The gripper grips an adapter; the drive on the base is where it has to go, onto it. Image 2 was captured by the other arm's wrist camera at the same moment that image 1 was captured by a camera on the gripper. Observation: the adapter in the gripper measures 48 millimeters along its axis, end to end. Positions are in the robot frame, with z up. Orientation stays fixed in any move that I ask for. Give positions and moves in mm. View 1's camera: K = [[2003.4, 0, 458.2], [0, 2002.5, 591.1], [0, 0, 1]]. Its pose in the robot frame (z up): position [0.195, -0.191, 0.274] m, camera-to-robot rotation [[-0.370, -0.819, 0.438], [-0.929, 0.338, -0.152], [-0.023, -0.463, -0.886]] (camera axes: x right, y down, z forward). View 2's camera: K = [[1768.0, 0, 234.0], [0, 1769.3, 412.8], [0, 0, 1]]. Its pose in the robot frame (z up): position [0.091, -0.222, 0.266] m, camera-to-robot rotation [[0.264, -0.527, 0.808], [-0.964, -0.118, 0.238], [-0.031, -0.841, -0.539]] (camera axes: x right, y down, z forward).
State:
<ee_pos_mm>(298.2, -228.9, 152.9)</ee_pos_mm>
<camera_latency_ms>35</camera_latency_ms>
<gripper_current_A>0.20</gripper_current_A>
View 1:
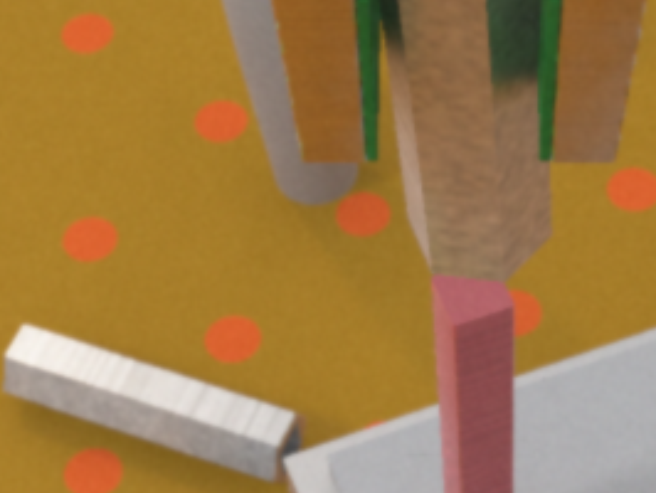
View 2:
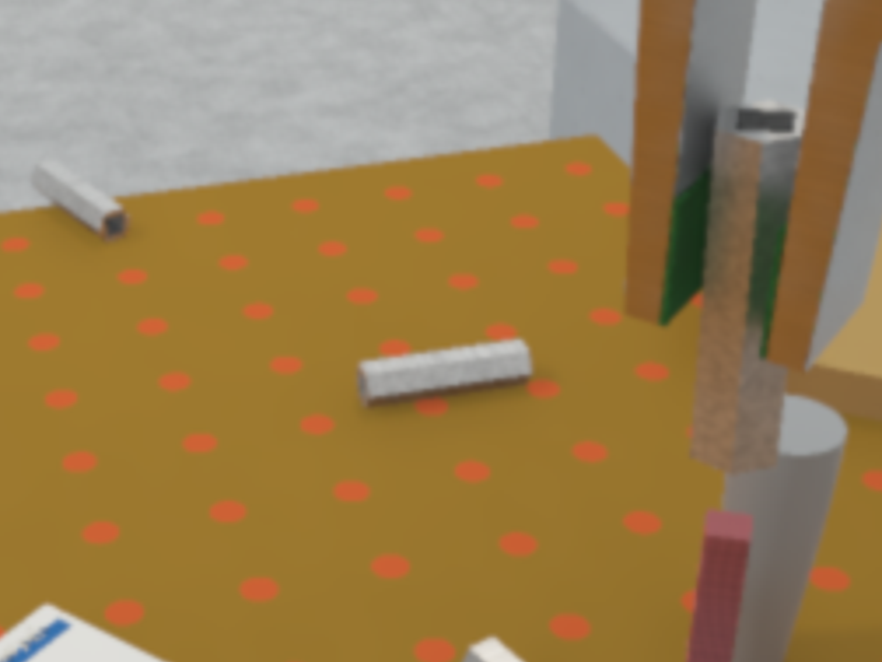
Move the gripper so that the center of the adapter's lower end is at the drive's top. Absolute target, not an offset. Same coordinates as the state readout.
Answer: (302.9, -229.8, 137.2)
